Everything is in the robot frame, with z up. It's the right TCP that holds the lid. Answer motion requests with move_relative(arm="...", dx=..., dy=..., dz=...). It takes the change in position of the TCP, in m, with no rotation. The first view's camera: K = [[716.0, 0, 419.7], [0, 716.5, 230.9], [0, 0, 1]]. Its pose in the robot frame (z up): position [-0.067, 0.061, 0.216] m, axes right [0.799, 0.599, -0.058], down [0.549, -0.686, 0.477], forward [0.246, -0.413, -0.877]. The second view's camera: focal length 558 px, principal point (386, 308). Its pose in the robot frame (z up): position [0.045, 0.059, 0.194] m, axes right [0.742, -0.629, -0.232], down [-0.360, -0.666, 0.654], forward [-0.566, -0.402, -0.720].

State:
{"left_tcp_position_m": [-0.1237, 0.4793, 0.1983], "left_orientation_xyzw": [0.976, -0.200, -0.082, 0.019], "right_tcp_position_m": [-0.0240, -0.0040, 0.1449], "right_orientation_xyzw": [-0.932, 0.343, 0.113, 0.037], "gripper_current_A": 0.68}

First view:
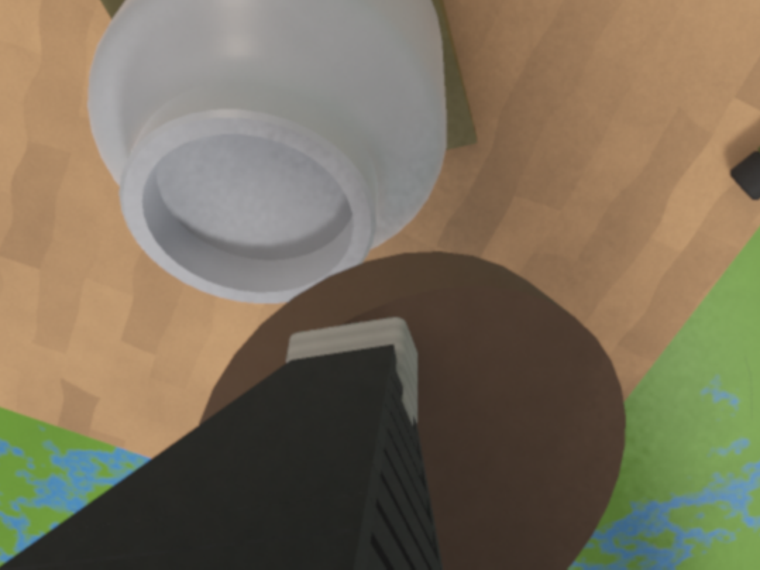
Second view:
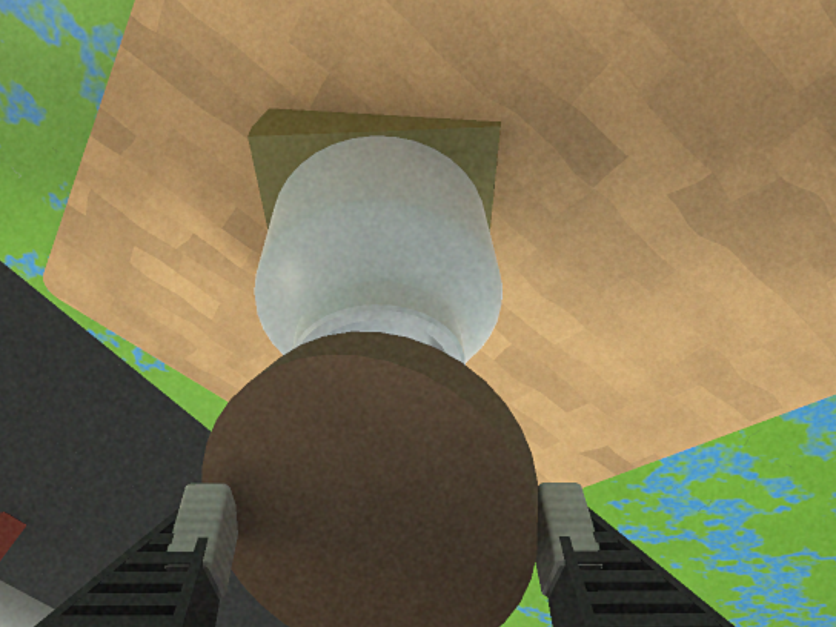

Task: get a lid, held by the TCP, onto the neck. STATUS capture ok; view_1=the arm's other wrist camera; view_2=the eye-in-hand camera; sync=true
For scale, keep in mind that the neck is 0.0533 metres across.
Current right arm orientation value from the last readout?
[-0.932, 0.343, 0.113, 0.037]
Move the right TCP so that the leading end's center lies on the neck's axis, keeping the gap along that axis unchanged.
move_relative(arm="right", dx=-0.0223, dy=-0.0256, dz=0.0004)
